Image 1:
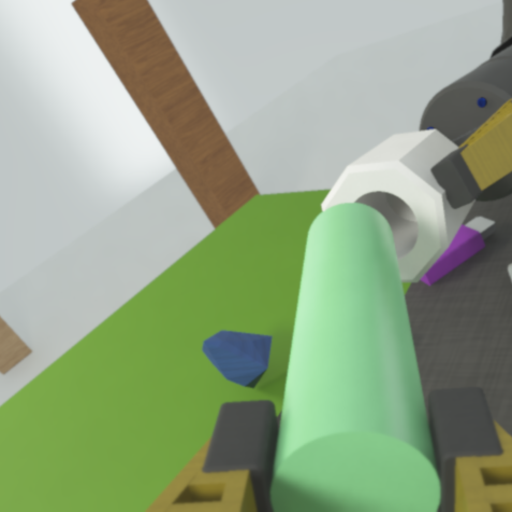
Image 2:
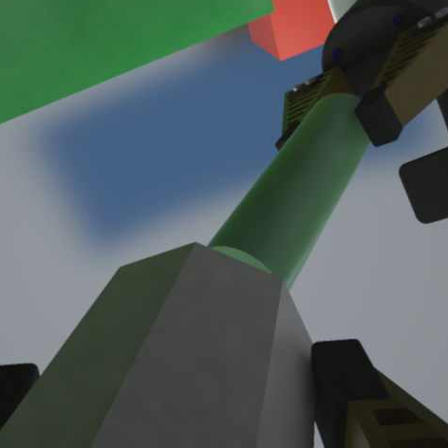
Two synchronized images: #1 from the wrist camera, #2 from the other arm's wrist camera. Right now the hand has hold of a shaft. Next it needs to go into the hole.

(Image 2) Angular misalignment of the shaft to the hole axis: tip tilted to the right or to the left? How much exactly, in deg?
left, 12°
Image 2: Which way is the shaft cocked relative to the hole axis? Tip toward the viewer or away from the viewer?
away
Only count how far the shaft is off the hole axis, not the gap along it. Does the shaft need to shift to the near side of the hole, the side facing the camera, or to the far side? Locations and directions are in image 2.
near
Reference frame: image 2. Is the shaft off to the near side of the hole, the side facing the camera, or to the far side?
far
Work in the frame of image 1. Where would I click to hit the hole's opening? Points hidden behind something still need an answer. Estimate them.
[381, 227]
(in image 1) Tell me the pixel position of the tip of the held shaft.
[350, 243]
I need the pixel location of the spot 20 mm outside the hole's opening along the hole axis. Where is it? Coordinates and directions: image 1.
[364, 245]
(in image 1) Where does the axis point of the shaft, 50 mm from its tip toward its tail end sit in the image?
[352, 321]
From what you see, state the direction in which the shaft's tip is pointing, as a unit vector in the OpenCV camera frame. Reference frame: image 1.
[-0.01, -0.43, 0.90]
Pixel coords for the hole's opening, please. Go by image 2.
[205, 334]
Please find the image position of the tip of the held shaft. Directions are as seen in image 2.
[237, 284]
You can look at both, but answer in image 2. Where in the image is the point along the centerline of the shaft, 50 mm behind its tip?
[295, 194]
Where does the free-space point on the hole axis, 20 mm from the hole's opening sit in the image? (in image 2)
[220, 290]
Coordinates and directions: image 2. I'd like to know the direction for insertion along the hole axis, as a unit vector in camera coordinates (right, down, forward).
[-0.27, 0.42, -0.87]
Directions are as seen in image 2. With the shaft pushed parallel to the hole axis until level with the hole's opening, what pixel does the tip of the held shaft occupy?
[216, 352]
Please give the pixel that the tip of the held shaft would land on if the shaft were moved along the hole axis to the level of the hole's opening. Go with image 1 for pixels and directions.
[380, 212]
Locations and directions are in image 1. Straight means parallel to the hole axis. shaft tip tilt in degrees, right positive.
-21
